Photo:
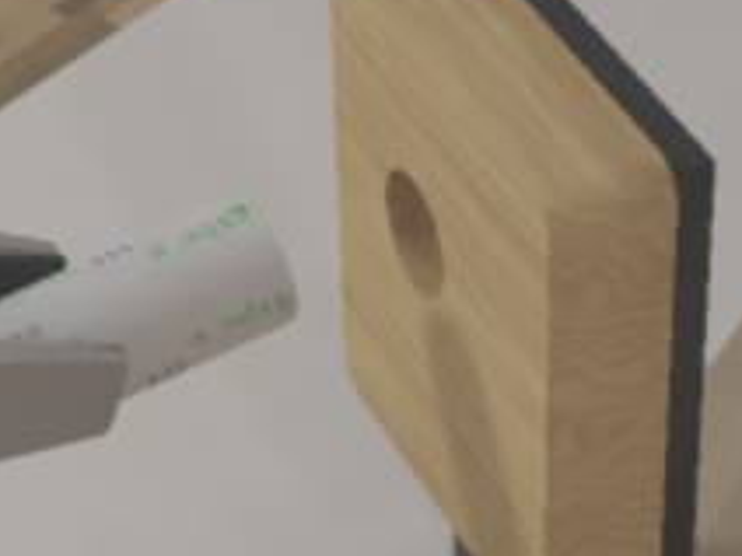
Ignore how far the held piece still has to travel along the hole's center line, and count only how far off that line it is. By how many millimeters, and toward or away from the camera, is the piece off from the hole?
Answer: 4.5 mm toward the camera.
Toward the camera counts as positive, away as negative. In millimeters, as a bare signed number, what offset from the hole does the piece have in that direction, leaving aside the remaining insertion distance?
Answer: 4.5
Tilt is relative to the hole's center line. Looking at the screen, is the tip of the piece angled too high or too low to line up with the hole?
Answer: Too high
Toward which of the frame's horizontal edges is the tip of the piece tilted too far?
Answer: Toward the top edge
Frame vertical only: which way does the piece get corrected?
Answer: Toward the bottom
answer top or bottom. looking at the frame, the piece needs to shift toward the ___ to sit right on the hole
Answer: bottom
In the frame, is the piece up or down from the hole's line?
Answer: It's up from the line in the frame.
